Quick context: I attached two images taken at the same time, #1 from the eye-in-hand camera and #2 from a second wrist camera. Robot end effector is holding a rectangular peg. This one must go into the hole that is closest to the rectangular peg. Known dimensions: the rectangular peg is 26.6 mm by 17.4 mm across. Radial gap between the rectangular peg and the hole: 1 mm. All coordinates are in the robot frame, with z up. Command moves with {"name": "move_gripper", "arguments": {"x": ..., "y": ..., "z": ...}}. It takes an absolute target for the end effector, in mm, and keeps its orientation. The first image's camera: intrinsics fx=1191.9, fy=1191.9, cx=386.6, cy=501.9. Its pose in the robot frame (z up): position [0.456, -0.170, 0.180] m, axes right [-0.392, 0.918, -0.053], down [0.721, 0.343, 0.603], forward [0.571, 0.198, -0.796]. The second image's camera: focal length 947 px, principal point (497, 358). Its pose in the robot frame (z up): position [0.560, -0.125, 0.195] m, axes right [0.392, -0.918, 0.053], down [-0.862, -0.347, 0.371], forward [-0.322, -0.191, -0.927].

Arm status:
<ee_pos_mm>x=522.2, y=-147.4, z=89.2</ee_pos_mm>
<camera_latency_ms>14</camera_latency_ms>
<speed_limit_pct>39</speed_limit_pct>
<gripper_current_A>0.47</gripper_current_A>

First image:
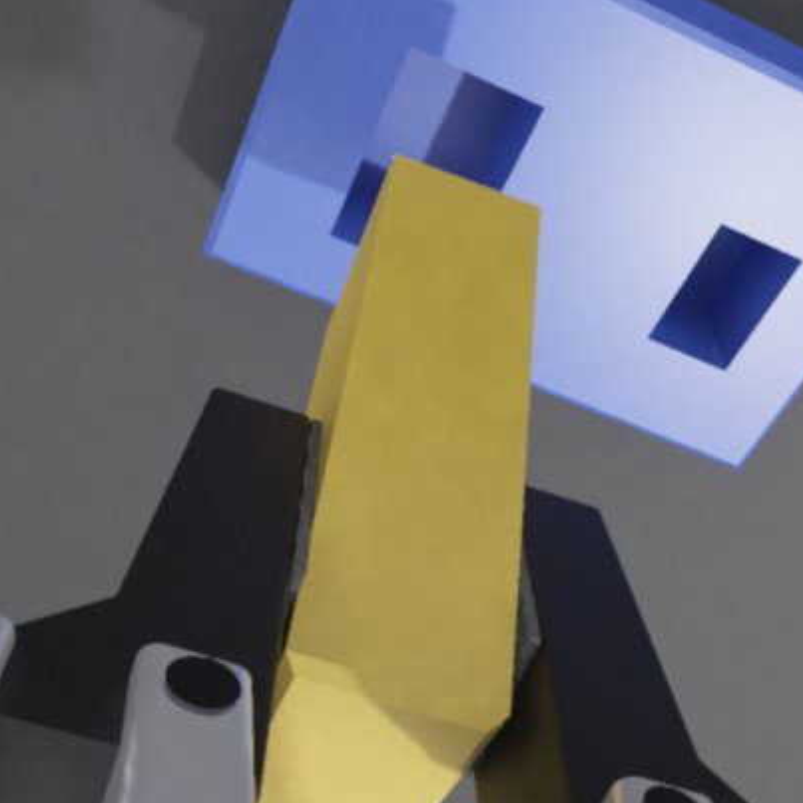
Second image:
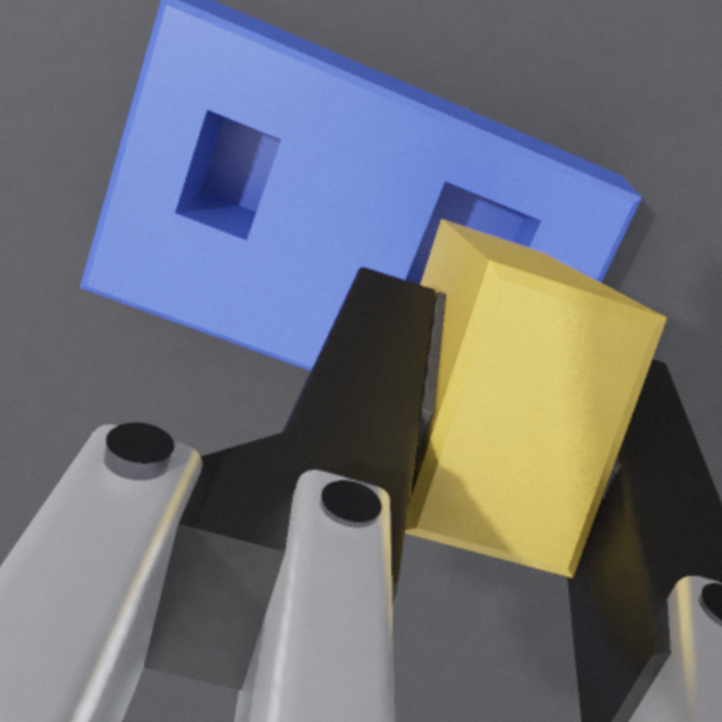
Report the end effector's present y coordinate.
-147.4 mm
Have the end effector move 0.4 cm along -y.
{"name": "move_gripper", "arguments": {"x": 522.2, "y": -151.4, "z": 89.2}}
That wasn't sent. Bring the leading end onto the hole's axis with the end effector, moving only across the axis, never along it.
{"name": "move_gripper", "arguments": {"x": 521.7, "y": -147.7, "z": 89.2}}
